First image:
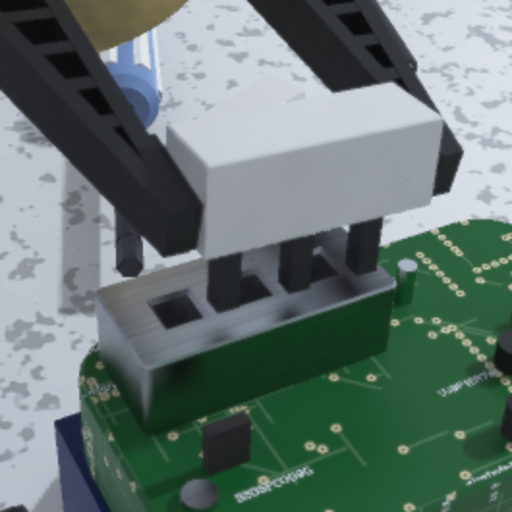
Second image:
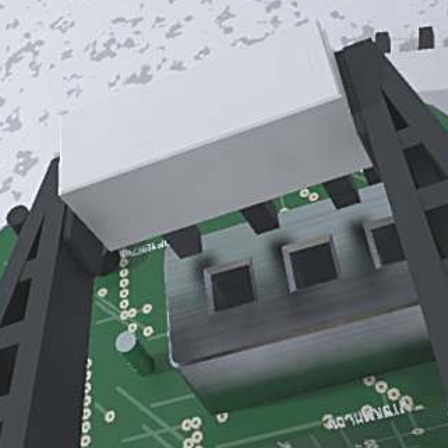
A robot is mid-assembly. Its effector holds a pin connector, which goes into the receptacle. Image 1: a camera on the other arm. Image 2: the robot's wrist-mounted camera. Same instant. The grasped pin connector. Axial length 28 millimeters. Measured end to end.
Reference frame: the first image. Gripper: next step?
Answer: Swing the pin connector's tail end 5 degrees towards the camera, pivoting on its lower end. Shift the pin connector 7.1 mm left and 3.0 mm away from the camera. Then slide it straight in.
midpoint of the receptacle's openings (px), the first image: x=247, y=286
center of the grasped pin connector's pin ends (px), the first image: x=293, y=285
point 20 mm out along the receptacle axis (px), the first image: x=251, y=181
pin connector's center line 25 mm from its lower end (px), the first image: x=305, y=139
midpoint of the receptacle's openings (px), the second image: x=311, y=262
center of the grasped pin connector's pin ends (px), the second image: x=266, y=220
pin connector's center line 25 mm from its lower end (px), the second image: x=197, y=119
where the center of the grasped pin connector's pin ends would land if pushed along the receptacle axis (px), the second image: x=273, y=233
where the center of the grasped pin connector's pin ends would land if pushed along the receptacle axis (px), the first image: x=292, y=301
